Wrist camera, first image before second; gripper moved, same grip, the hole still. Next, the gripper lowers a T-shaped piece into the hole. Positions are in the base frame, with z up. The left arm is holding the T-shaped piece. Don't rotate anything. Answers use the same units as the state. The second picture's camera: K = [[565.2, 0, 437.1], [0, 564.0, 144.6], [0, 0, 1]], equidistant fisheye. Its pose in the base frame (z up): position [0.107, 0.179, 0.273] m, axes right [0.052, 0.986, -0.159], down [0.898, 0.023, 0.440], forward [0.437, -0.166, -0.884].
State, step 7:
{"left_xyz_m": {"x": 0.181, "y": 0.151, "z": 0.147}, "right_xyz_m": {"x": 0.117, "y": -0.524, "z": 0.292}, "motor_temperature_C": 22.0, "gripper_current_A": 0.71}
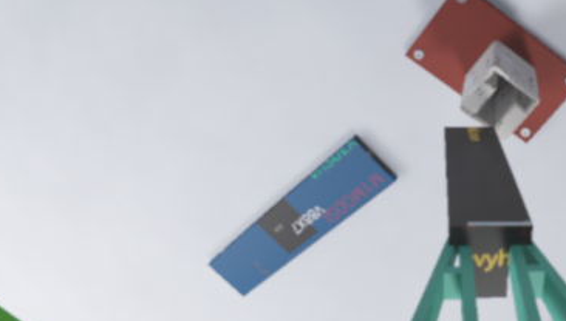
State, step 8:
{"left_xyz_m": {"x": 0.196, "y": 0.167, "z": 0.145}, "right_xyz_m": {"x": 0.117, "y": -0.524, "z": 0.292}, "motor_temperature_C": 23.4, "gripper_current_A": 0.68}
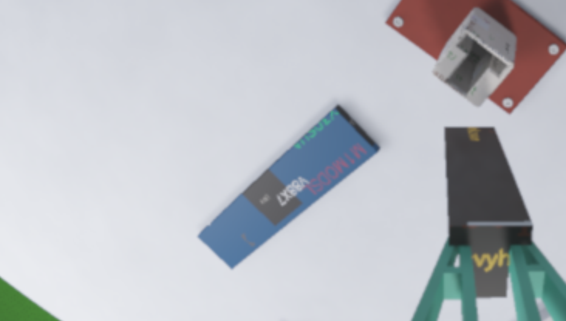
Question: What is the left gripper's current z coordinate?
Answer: 0.145
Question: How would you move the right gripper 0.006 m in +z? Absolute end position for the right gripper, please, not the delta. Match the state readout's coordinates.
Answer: {"x": 0.117, "y": -0.524, "z": 0.298}
